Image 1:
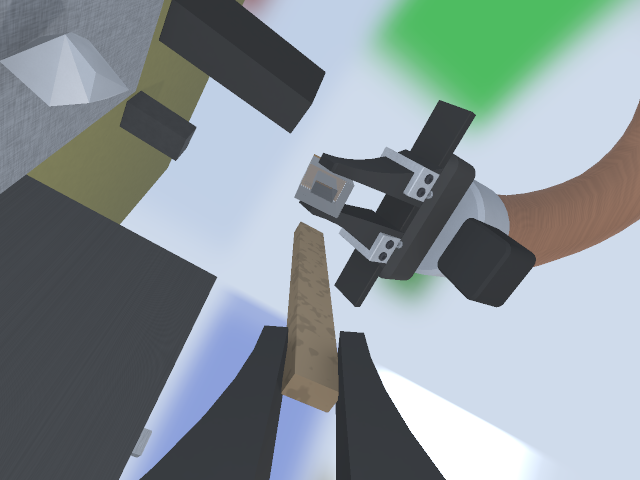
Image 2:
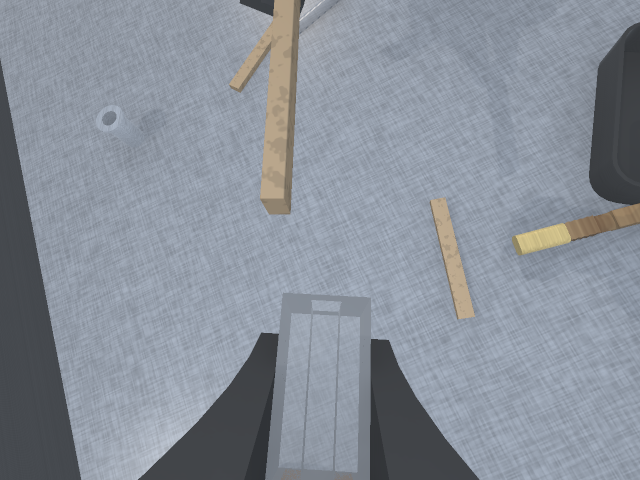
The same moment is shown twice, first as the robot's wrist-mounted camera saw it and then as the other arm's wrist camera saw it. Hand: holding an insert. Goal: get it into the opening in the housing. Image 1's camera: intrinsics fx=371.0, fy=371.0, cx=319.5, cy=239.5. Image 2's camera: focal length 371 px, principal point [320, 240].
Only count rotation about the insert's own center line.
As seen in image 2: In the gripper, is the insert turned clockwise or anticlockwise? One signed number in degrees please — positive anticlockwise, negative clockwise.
26
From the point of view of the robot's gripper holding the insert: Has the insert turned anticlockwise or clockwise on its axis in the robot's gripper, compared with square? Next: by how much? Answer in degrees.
Clockwise, 26°
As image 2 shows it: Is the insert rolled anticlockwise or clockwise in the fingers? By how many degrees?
Anticlockwise, 26°
